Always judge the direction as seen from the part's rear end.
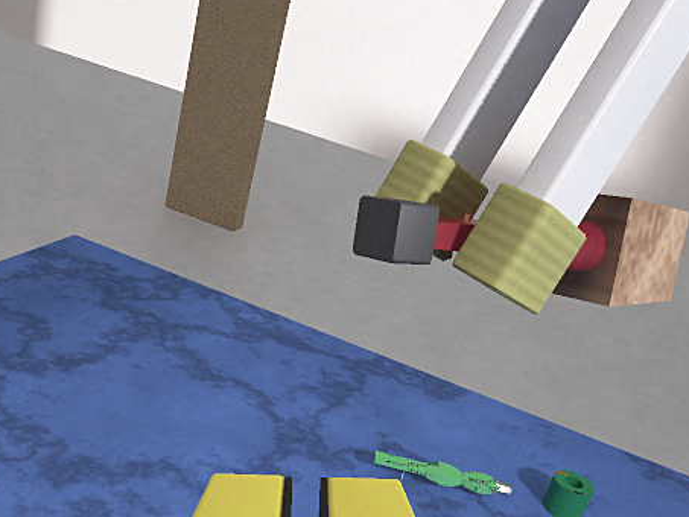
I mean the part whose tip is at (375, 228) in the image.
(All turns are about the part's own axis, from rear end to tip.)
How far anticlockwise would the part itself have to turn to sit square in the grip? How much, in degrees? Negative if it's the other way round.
15
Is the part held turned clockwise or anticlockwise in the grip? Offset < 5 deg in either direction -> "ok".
clockwise
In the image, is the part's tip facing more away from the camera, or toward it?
toward
